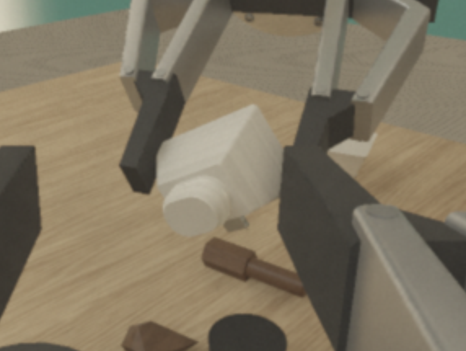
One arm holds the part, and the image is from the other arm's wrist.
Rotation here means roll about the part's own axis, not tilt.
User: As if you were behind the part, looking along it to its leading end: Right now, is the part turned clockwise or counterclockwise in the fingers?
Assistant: clockwise
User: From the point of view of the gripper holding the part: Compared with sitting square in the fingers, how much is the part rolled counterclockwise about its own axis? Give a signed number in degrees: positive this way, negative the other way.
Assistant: -31.2
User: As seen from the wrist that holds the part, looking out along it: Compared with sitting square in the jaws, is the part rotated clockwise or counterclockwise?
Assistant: clockwise
